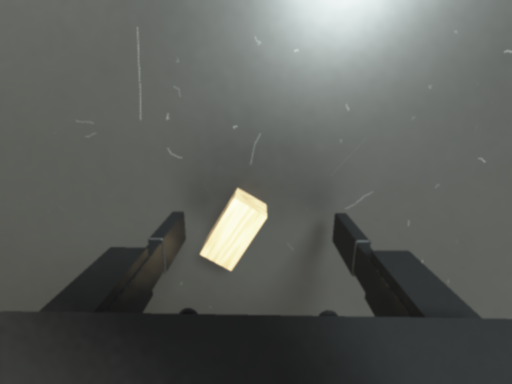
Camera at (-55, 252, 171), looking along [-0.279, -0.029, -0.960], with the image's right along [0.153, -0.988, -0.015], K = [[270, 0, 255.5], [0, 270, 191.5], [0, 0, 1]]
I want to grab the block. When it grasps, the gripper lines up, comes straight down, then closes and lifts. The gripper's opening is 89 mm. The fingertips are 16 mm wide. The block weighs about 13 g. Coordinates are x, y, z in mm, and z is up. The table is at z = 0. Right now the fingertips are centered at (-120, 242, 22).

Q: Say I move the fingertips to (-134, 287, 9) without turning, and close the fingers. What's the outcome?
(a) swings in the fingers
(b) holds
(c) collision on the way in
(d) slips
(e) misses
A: c

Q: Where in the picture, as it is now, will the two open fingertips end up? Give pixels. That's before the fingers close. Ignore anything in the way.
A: (120, 228) and (255, 229)
